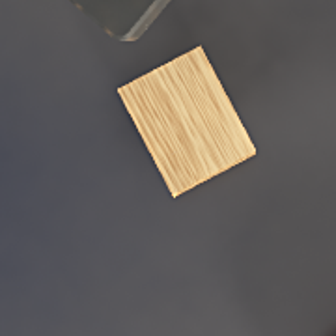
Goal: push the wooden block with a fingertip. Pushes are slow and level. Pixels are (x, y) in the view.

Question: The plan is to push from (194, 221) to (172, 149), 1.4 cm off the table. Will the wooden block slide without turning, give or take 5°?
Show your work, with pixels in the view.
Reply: In the view, it goes mostly up.
The center of mass is at (187, 122).
The push's line passes left of the center of mass.
Pushing up, left of the center of mass, turns it clockwise.
Answer: No.
